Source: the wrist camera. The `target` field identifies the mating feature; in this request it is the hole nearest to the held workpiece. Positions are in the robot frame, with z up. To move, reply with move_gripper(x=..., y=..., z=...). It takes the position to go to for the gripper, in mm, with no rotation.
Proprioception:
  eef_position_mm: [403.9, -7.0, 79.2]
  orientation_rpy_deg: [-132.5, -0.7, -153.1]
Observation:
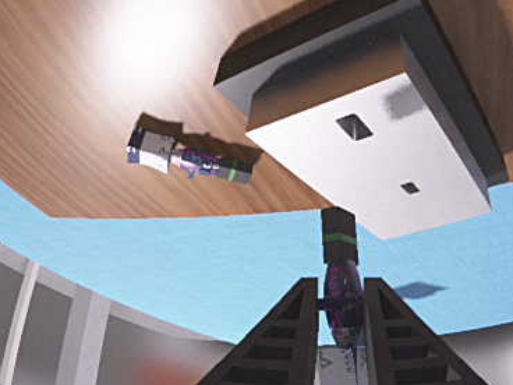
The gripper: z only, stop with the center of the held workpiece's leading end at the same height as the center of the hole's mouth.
move_gripper(x=403.9, y=-7.0, z=59.9)
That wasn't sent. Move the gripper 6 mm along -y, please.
move_gripper(x=403.9, y=-13.0, z=79.2)
